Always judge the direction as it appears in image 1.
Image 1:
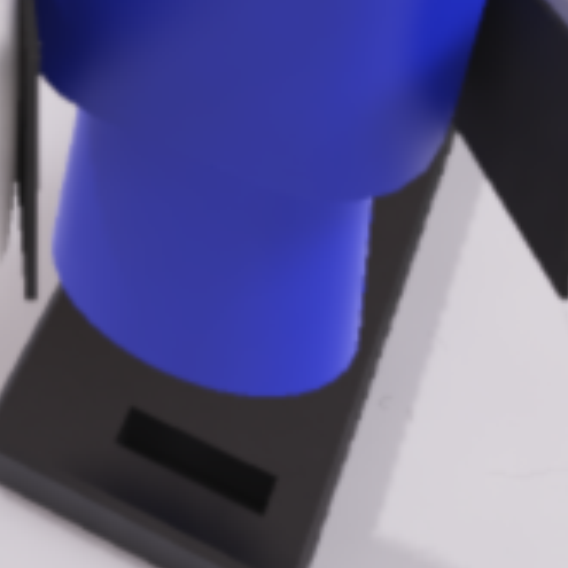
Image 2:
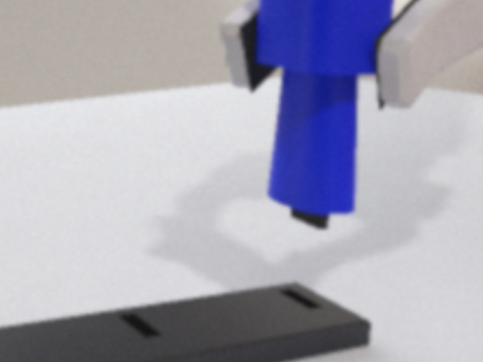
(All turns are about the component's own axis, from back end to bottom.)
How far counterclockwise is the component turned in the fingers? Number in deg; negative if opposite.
-28.0
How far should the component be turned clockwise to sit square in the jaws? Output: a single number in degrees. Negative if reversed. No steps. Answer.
-28.0
